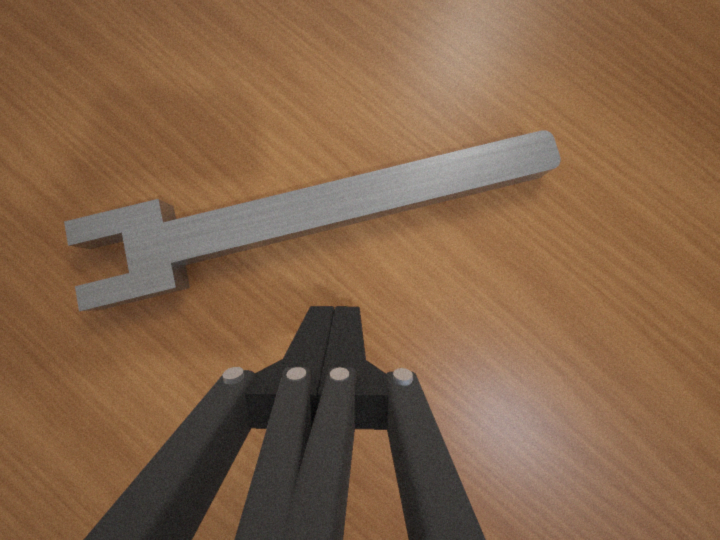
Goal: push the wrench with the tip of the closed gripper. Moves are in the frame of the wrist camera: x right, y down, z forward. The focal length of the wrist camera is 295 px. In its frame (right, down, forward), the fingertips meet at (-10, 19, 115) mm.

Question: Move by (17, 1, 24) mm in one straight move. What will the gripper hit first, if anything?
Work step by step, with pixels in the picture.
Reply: Path of the gripper's tip: (334, 318) to (374, 311)
Height above the table: 4 mm to -20 mm
After 4 mm, a finger hits the table at (364, 328).
Answer: The table
